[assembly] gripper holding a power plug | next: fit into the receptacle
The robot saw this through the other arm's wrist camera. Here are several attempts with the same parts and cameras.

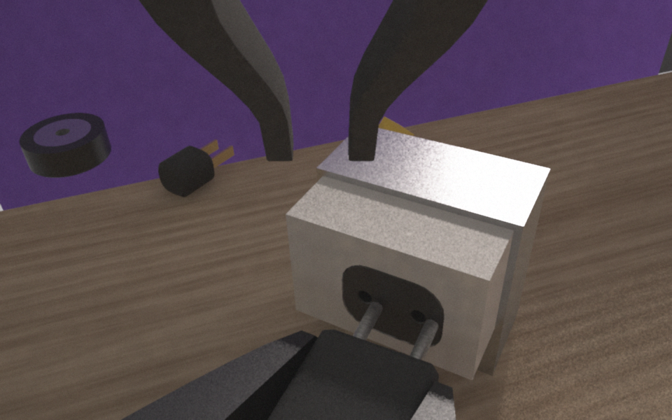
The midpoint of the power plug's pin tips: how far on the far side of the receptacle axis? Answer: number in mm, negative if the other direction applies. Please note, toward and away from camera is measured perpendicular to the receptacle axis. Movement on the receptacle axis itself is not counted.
-1.5
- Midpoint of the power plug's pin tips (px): (404, 314)
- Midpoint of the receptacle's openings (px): (390, 307)
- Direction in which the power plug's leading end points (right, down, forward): [0.45, -0.61, 0.65]

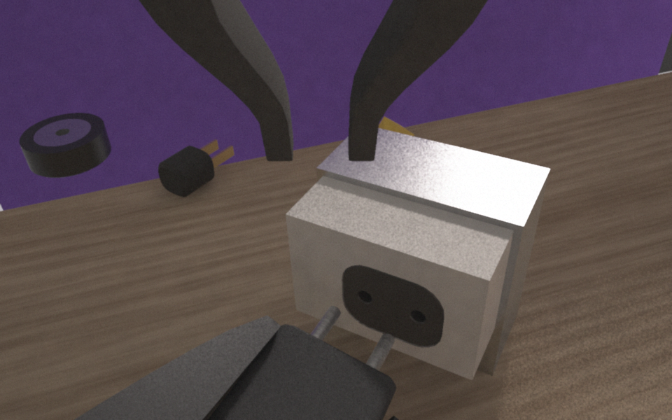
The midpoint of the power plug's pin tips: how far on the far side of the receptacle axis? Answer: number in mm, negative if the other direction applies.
1.7
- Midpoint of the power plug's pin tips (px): (361, 323)
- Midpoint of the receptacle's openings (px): (390, 307)
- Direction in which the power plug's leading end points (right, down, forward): [0.44, -0.49, 0.75]

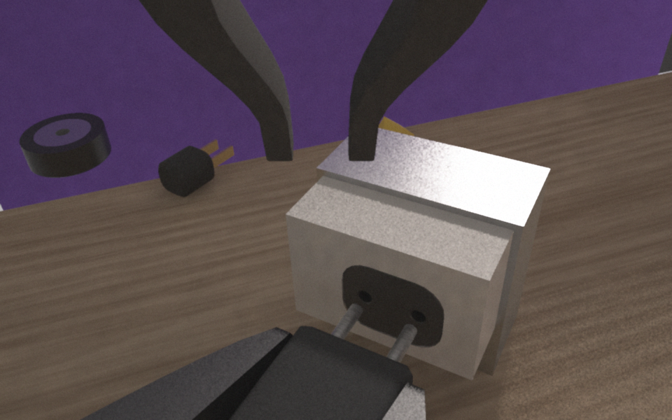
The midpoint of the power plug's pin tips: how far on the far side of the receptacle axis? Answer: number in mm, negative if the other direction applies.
0.0
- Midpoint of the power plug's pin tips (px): (383, 317)
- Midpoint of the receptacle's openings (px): (390, 307)
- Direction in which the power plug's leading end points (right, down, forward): [0.48, -0.54, 0.68]

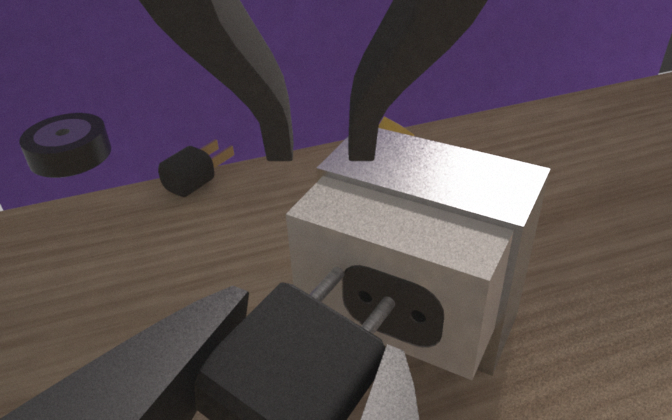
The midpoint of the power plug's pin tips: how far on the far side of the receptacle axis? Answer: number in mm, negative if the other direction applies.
-5.3
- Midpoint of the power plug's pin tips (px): (364, 285)
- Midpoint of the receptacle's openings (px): (390, 307)
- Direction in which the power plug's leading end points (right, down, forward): [0.55, -0.53, 0.65]

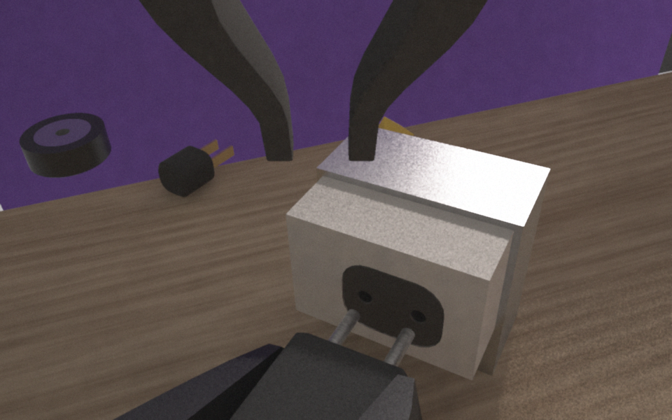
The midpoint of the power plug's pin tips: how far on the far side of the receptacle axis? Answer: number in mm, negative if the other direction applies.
0.3
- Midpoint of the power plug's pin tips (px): (381, 322)
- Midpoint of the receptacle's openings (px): (390, 307)
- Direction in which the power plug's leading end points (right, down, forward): [0.48, -0.54, 0.68]

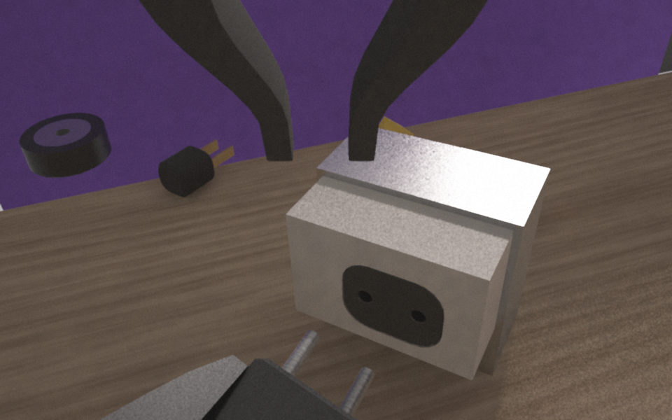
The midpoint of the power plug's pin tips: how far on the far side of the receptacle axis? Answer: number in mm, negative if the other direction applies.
-3.0
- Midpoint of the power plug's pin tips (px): (341, 352)
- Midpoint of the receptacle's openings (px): (390, 307)
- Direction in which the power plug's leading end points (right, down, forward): [0.46, -0.55, 0.70]

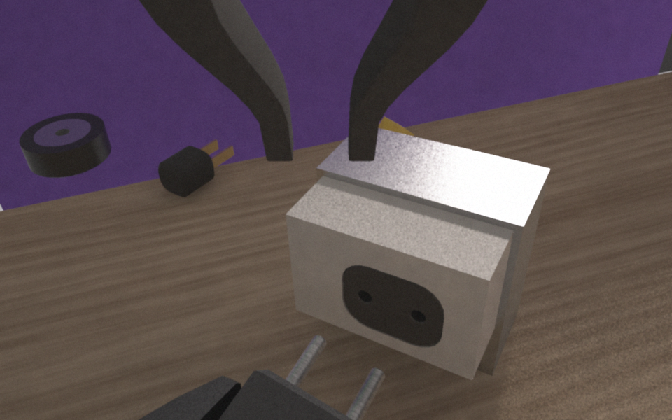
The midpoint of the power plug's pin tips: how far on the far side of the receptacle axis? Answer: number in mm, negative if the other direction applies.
-6.4
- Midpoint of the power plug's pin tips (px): (349, 355)
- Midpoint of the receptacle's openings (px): (390, 307)
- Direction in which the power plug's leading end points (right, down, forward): [0.49, -0.63, 0.60]

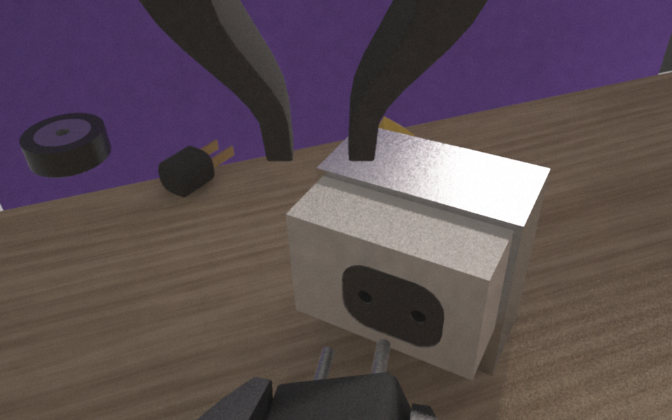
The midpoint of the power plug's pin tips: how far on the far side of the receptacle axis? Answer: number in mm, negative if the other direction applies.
6.4
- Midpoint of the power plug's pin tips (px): (355, 346)
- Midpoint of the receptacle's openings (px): (390, 307)
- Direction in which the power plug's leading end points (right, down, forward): [0.21, -0.54, 0.82]
